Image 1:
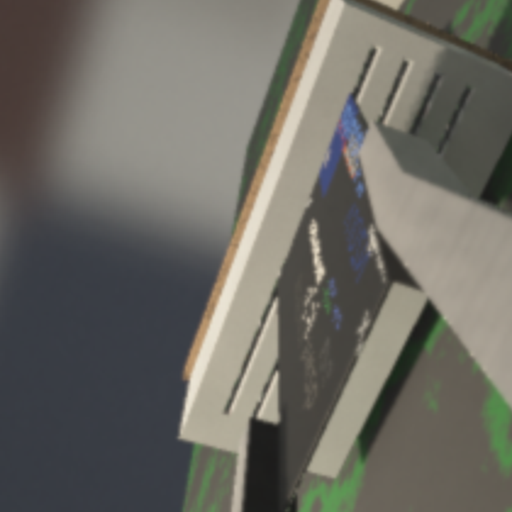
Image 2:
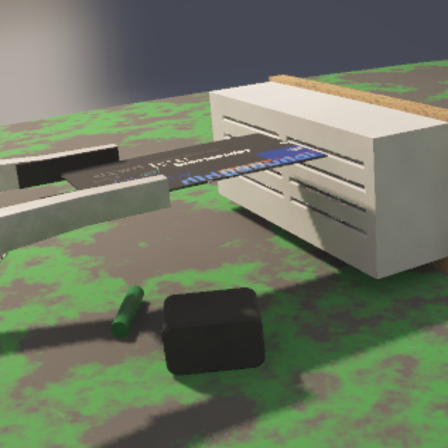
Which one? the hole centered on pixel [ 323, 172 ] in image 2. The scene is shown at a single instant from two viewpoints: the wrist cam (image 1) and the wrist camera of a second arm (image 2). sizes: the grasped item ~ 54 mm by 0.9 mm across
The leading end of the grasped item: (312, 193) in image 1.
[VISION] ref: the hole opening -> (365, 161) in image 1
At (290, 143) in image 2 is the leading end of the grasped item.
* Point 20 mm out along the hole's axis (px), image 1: (374, 186)
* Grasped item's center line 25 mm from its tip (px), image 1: (318, 230)
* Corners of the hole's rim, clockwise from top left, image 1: (403, 65), (408, 67), (330, 248), (326, 246)
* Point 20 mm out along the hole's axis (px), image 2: (278, 183)
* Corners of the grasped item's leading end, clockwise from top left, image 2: (260, 133), (325, 153), (325, 156), (260, 135)
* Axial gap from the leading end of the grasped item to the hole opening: 0.7 cm
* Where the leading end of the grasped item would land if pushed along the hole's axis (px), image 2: (307, 140)
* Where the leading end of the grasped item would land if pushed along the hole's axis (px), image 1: (311, 184)

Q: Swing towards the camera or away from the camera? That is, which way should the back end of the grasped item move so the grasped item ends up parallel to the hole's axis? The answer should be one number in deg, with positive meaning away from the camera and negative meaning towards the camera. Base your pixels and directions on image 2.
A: 0

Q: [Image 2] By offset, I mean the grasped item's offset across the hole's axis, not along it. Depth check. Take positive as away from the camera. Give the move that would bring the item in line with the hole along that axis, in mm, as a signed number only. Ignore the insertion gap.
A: -7

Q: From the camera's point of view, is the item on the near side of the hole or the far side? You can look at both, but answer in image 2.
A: The far side.

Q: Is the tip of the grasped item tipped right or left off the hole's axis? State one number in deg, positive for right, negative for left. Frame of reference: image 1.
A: 0
